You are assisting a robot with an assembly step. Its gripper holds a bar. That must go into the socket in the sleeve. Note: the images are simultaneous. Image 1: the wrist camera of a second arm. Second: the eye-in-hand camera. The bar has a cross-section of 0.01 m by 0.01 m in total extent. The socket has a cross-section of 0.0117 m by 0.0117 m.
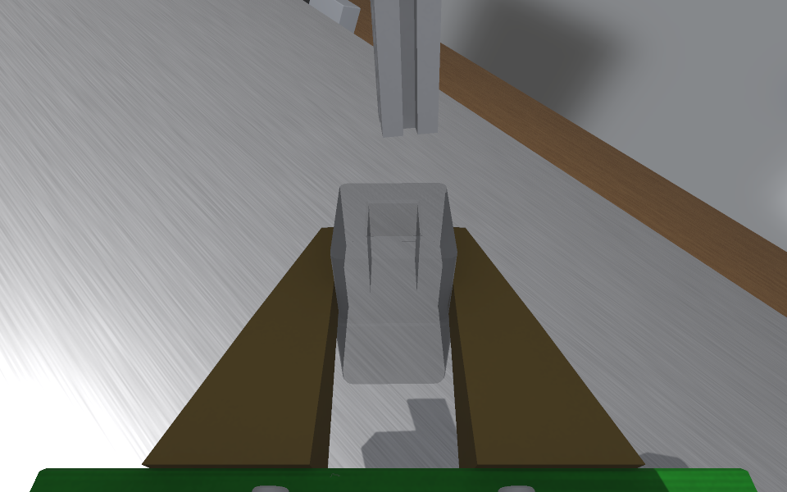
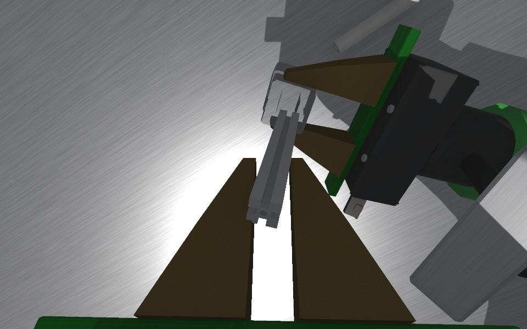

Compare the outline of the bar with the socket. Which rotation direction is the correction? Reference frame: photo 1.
Clockwise

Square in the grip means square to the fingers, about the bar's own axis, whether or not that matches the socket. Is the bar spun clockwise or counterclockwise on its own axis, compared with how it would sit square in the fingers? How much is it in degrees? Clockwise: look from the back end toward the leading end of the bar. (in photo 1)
Clockwise, 9°

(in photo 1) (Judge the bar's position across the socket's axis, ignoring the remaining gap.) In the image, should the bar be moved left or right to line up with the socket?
Left

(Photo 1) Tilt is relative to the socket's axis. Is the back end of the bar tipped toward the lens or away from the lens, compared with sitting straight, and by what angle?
Away from the lens, 2°

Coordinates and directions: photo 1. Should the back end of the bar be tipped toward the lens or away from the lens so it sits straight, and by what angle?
Toward the lens, 2°

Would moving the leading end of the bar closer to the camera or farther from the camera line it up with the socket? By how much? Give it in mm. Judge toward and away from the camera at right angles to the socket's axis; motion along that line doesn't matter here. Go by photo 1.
Farther, 0.7 mm

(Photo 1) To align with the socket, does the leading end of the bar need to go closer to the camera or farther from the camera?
Farther

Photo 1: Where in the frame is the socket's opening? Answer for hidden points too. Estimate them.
[393, 217]

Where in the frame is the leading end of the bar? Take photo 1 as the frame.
[406, 123]

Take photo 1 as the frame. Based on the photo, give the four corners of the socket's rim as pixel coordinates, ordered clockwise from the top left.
[368, 201], [417, 201], [420, 234], [366, 234]

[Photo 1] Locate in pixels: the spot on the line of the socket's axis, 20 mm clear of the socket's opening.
[393, 138]

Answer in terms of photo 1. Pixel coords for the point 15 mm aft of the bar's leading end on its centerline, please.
[404, 38]

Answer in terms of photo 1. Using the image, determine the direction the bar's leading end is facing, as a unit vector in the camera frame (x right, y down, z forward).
[0.04, 0.75, 0.66]

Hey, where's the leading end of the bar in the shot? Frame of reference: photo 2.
[288, 120]

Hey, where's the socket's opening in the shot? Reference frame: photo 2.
[287, 108]

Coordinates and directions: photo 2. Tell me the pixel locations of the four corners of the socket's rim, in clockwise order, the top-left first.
[280, 96], [300, 102], [293, 120], [275, 115]

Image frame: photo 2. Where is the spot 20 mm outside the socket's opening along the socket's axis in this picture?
[285, 121]

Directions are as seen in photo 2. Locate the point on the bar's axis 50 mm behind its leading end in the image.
[273, 173]

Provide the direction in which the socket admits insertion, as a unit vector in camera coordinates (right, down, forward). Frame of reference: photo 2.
[0.12, -0.50, 0.86]

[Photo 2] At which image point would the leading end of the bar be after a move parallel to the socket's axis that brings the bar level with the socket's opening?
[290, 105]

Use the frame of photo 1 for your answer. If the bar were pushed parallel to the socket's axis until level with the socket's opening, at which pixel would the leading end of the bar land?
[404, 219]

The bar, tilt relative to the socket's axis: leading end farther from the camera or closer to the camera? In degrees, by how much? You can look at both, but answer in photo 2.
Closer, 2°

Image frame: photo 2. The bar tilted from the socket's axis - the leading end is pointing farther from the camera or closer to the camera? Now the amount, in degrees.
Closer, 2°
